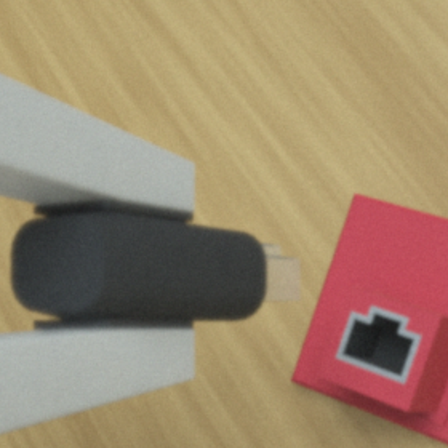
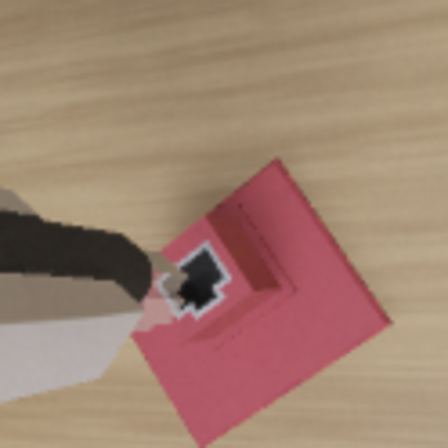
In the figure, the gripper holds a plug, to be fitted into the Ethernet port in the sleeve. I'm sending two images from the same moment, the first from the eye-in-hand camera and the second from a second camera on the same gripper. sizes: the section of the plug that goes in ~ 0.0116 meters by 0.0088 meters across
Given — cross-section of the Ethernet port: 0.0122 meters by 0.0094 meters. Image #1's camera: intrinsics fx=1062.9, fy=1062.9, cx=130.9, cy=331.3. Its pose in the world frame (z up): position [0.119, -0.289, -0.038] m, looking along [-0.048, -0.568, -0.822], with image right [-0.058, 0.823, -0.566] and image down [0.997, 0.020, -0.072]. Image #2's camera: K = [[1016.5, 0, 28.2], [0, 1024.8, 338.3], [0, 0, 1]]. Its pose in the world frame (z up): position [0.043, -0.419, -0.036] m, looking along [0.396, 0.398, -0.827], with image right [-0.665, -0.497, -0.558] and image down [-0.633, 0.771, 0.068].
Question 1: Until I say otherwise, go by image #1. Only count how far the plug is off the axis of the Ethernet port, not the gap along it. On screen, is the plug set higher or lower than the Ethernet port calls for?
higher
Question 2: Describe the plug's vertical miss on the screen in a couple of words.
Too far up
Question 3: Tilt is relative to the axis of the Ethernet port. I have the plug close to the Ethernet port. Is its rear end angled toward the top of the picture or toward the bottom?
Bottom
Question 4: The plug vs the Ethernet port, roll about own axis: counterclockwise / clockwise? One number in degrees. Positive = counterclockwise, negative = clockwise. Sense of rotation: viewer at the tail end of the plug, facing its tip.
19
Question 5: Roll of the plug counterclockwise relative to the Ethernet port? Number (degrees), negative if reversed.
19
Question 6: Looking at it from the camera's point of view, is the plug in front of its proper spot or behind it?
behind
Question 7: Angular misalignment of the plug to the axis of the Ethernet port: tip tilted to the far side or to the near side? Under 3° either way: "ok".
ok
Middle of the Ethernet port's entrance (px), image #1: (377, 347)
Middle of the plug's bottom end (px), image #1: (267, 280)
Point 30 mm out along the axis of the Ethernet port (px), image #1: (307, 335)
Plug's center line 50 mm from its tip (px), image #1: (67, 264)
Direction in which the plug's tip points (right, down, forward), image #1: [0.59, 0.00, 0.81]
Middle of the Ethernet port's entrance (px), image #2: (192, 280)
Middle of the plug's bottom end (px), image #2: (154, 292)
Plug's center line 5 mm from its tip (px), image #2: (139, 291)
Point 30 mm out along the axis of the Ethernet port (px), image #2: (120, 283)
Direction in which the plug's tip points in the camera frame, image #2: [0.59, 0.00, 0.81]
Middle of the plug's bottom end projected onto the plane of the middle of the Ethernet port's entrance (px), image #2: (237, 286)
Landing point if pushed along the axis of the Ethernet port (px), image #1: (355, 301)
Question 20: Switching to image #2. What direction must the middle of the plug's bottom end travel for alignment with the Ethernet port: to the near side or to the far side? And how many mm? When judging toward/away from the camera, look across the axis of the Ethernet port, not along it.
Far side, 9 mm
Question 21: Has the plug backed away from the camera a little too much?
No
